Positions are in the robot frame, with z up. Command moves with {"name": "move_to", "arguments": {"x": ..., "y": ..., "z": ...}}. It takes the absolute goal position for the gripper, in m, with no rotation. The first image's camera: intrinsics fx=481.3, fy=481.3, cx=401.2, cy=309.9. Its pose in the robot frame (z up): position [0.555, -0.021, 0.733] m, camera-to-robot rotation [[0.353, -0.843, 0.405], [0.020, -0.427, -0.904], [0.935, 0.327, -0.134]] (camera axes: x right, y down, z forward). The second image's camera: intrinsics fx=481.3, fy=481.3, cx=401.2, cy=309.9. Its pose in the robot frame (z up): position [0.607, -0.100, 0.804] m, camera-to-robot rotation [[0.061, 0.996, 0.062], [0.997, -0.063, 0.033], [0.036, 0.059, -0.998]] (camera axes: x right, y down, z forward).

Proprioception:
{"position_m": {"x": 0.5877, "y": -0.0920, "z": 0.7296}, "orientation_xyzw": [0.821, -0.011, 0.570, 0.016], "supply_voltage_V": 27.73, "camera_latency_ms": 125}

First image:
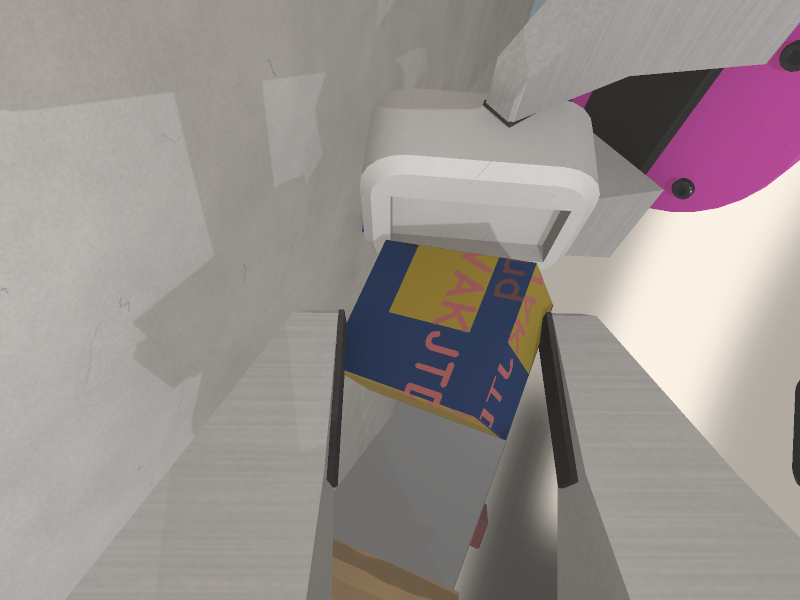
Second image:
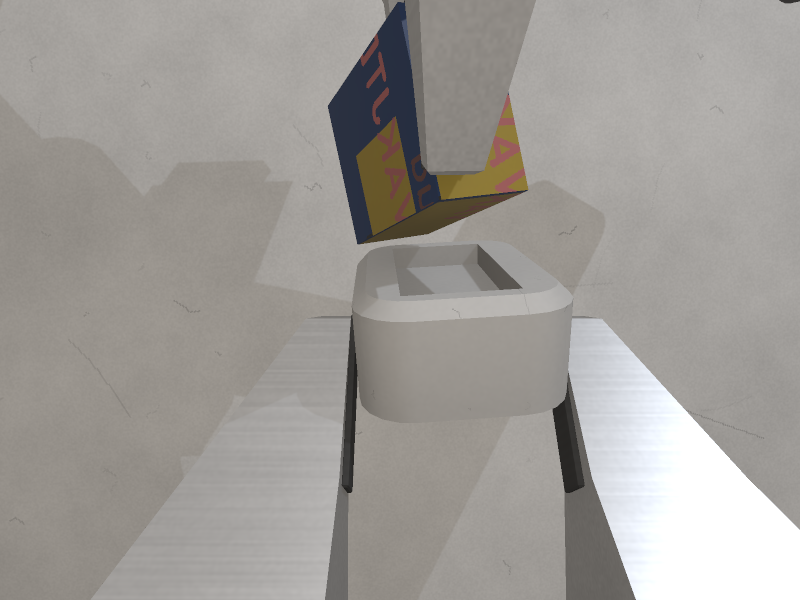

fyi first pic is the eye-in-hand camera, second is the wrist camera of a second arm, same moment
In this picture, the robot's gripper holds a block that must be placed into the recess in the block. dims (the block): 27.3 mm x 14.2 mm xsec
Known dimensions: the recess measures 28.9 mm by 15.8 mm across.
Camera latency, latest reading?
125 ms

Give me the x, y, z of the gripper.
{"x": 0.5877, "y": -0.0920, "z": 0.7296}

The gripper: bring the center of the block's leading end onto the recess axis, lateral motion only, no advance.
{"name": "move_to", "arguments": {"x": 0.5878, "y": -0.0901, "z": 0.7300}}
